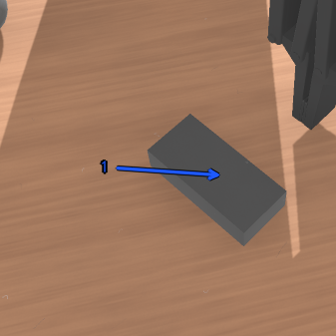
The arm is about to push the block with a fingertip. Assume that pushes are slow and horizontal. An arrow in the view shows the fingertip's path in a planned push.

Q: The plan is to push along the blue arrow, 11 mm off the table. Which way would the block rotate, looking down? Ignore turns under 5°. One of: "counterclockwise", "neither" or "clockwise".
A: clockwise
